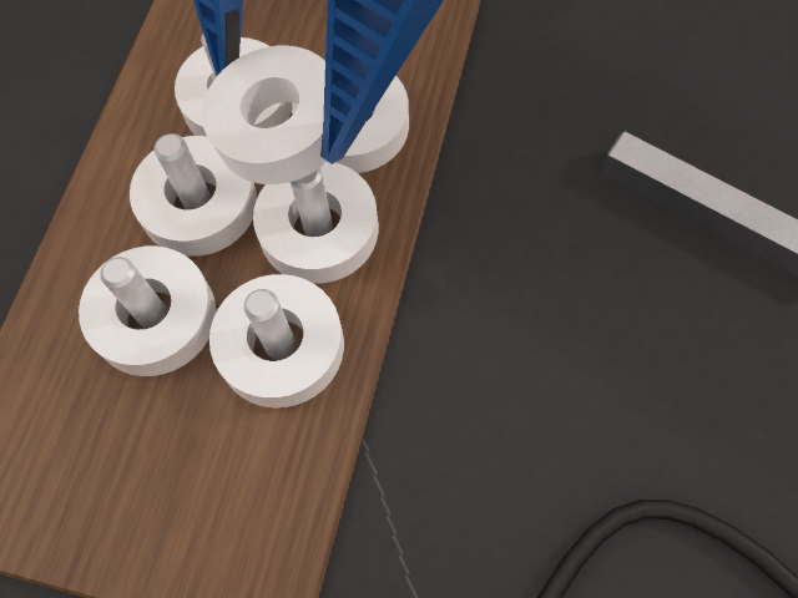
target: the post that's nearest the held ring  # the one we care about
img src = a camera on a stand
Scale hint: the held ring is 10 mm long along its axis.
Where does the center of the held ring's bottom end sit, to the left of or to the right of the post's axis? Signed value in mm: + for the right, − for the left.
-2.8
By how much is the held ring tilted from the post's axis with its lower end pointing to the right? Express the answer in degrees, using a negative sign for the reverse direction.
7
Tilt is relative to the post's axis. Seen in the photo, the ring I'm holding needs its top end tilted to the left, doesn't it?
No
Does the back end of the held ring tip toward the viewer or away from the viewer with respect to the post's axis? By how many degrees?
away, 2°
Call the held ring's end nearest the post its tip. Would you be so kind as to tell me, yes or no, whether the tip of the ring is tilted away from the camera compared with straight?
No
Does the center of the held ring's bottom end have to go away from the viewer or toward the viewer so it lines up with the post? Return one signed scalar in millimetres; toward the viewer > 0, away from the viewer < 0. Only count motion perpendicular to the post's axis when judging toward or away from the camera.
12.2
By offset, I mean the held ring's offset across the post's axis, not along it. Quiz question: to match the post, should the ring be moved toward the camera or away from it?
Toward it
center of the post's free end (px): (304, 173)
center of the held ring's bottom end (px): (281, 126)
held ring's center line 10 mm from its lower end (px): (270, 103)
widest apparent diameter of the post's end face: 25 px
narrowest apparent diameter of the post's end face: 21 px
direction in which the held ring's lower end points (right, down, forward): [0.16, 0.39, 0.91]
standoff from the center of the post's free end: 5.5 mm
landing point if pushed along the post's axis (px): (284, 138)
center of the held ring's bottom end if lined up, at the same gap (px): (302, 161)
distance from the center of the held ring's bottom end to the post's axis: 12.5 mm
